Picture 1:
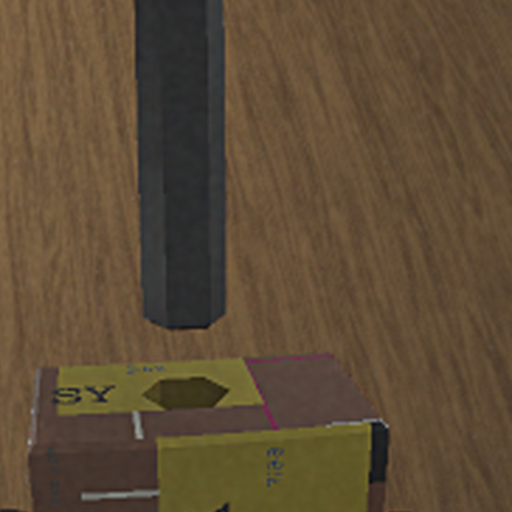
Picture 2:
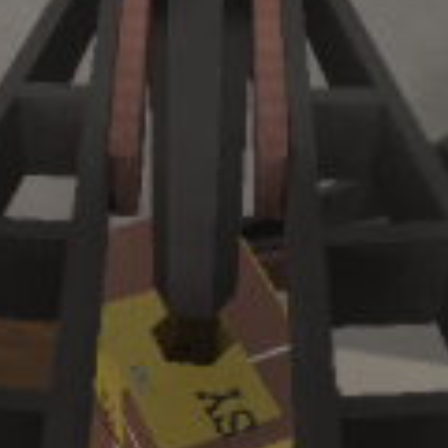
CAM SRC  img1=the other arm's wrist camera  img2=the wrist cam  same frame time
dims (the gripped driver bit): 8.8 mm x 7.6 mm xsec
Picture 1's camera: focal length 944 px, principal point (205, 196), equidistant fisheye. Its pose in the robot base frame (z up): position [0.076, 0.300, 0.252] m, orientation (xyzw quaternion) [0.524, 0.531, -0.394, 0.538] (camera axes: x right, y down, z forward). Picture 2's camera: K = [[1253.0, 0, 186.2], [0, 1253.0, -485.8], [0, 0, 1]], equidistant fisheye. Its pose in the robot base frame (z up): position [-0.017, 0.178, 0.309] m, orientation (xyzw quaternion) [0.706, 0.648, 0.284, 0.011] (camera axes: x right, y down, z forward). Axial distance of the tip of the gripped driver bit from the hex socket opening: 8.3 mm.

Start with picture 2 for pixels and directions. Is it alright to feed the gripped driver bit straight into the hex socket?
Yes. It's lined up and straight, so slide it straight in.
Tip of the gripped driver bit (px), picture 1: (184, 319)
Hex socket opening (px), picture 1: (186, 392)
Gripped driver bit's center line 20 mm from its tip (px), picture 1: (181, 126)
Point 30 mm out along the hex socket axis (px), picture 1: (182, 109)
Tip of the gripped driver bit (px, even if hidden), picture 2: (194, 291)
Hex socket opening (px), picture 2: (193, 334)
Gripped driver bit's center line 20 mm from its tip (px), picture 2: (197, 169)
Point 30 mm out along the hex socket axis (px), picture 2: (198, 156)
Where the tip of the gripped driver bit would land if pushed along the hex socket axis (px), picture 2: (193, 334)
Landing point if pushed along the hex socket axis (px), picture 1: (186, 392)
